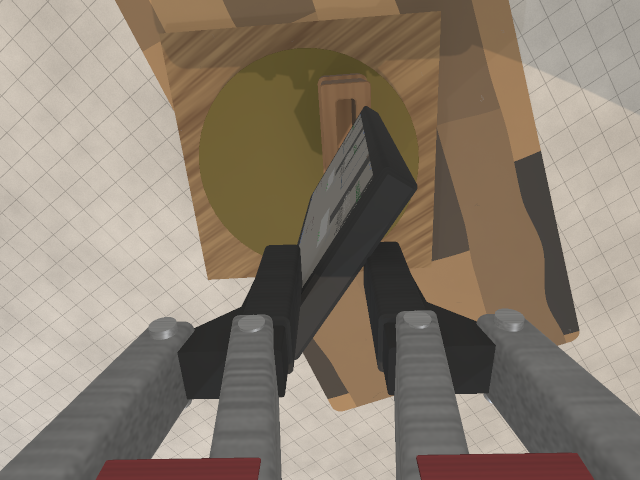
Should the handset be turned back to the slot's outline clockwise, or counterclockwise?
counterclockwise
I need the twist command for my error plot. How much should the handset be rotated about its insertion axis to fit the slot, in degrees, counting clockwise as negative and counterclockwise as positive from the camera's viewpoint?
34°
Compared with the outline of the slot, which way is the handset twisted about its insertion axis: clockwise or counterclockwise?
It's twisted clockwise.
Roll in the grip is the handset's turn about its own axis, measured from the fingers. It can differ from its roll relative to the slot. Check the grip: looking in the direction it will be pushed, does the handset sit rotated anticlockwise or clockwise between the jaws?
It sits rotated clockwise between the jaws.
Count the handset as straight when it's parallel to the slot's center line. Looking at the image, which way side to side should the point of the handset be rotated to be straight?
Left
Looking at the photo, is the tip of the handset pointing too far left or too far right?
It's pointing too far right.
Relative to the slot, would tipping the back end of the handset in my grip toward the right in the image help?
Yes
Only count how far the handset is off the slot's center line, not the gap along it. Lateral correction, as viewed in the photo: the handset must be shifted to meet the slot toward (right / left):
Right
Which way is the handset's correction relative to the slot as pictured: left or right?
Right
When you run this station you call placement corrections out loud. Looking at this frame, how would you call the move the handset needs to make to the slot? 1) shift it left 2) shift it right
2
